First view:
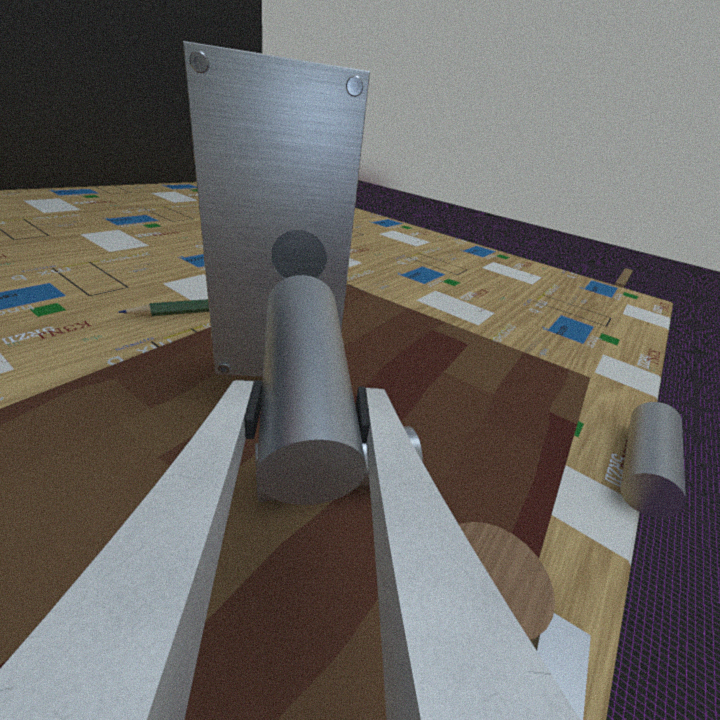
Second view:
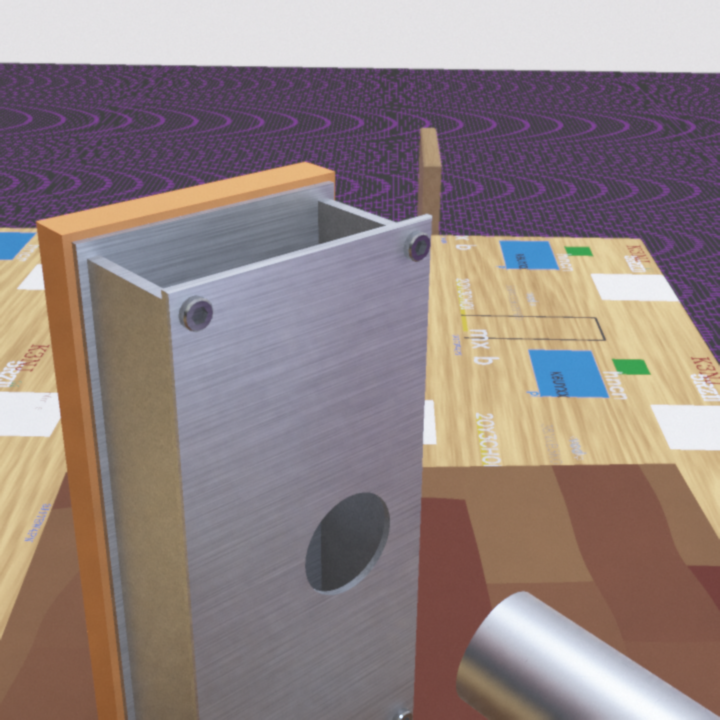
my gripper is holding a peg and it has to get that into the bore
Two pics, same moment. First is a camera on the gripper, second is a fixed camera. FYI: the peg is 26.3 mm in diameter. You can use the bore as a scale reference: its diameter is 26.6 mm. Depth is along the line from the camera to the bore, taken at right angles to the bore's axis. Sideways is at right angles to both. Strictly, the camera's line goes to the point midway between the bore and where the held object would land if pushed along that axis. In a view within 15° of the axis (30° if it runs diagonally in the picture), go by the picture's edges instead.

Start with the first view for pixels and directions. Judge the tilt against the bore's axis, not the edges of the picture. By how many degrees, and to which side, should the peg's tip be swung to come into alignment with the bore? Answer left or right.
4.6 degrees, right
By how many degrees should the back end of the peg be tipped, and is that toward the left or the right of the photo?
4.6°, toward the left.
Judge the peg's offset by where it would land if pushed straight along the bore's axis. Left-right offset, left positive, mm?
-3.5 mm
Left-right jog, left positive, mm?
3.5 mm
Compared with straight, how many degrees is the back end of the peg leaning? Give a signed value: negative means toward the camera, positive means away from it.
+5.6°
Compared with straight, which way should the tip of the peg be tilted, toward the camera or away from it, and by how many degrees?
Away from the camera, 5.6°
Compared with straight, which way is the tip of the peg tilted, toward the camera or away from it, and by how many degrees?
Toward the camera, 5.6°
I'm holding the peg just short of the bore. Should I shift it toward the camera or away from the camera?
I should shift it toward the camera.
